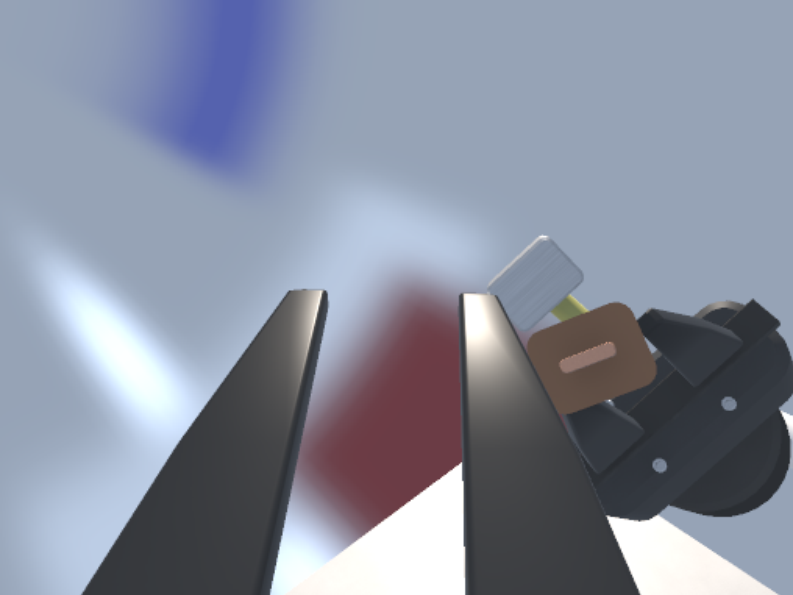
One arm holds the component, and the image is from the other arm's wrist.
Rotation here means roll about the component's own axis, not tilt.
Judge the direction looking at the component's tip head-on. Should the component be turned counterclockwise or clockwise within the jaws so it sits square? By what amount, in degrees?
21 degrees counterclockwise
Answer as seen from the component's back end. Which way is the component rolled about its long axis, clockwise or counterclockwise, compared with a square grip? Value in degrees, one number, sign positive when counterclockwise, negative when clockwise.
21
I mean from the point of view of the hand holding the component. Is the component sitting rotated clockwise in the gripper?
no
